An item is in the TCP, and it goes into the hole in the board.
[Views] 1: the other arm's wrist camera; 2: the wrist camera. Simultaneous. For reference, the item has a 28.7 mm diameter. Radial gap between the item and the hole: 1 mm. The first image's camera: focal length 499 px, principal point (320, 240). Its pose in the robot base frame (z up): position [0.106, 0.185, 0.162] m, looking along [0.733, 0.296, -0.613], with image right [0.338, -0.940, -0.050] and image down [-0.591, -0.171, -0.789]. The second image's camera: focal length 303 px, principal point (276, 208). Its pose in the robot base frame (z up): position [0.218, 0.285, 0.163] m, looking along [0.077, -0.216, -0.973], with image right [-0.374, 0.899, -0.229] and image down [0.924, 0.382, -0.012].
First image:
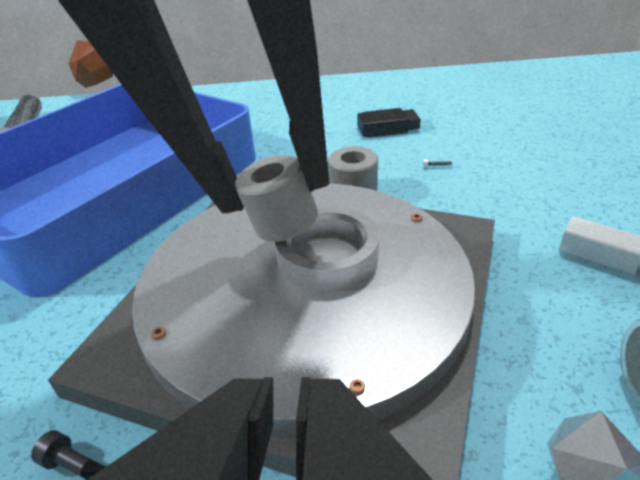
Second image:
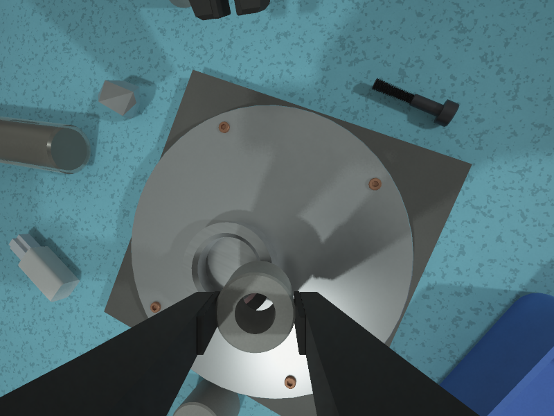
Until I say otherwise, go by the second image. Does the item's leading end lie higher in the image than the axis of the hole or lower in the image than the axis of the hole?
Lower

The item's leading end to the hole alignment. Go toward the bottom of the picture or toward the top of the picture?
Up

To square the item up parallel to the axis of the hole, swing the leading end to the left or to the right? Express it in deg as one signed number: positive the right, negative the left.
13

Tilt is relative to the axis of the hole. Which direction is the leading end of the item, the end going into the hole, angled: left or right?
left
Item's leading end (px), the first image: (286, 220)
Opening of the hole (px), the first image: (326, 235)
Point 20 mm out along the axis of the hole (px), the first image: (324, 195)
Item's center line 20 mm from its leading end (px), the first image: (271, 182)
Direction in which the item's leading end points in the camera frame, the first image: [0.28, 0.76, 0.59]
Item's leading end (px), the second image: (259, 293)
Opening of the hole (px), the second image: (225, 270)
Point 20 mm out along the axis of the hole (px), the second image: (206, 280)
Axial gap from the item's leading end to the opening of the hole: 3 mm
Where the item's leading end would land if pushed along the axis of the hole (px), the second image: (261, 291)
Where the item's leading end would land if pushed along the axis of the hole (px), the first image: (287, 226)

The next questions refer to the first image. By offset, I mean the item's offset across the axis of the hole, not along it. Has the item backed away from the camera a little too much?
Yes

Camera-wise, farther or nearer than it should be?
Farther
